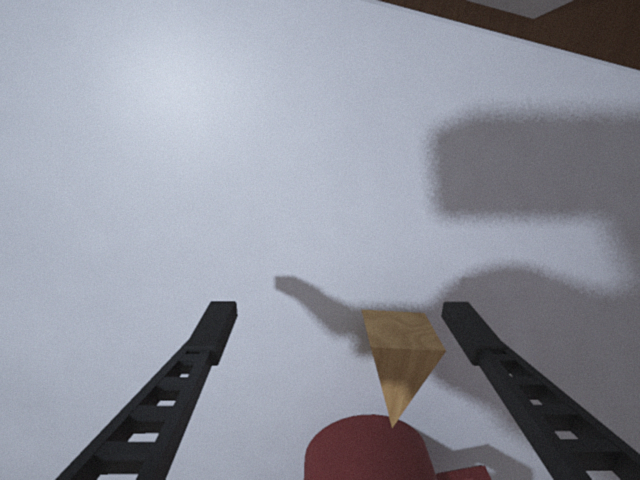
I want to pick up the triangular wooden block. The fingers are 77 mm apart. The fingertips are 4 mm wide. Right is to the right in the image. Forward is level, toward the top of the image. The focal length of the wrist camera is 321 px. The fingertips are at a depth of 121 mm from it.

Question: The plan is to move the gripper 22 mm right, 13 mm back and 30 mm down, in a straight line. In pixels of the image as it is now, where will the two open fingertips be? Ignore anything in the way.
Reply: (301, 297) and (461, 297)

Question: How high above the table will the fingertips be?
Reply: 10 mm

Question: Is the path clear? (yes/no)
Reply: yes

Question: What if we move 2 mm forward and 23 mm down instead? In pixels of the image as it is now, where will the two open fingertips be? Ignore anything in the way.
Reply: (248, 275) and (423, 276)
